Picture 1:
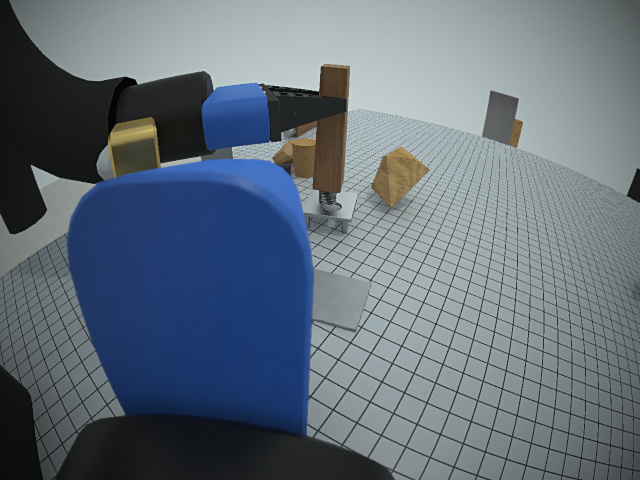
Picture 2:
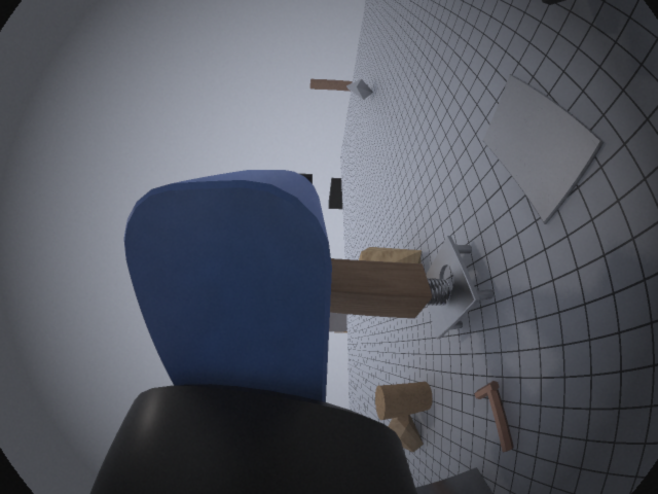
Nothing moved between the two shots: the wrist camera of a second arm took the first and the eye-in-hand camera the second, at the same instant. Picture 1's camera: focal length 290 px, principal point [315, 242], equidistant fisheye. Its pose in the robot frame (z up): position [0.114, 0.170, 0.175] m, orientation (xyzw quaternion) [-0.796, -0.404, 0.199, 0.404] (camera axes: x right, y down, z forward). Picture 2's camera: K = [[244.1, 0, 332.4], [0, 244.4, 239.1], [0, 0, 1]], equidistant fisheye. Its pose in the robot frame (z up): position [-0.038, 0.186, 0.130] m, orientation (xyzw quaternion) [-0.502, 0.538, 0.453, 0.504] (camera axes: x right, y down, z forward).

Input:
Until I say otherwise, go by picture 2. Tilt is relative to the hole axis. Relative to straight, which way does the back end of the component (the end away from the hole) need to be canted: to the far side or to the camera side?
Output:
Far side
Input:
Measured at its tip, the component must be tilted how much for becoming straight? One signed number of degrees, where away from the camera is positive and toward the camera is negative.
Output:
-3°
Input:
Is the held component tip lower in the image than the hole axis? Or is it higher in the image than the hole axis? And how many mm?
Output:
Lower, 7.5 mm
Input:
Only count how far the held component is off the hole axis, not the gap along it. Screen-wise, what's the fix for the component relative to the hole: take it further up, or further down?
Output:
Take it further up on the screen.
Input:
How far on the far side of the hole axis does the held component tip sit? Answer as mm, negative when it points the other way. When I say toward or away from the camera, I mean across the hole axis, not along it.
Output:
1.6
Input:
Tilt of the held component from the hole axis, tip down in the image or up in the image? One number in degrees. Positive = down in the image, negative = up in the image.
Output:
5
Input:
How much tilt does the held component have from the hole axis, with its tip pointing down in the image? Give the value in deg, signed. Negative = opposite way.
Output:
5
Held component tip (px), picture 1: [327, 201]
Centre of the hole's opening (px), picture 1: [332, 206]
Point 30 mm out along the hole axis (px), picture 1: [333, 173]
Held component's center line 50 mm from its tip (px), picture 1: [330, 148]
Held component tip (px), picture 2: [444, 292]
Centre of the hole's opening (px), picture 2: [446, 279]
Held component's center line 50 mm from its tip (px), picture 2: [361, 288]
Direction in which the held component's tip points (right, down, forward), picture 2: [0.99, 0.11, 0.11]
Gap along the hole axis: 0.8 mm
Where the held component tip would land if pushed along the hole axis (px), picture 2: [445, 292]
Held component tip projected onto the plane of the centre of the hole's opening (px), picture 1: [327, 202]
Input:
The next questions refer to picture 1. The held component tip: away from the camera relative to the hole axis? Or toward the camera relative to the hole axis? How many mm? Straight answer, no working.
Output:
Away, 6.3 mm
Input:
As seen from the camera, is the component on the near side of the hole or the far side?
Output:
far
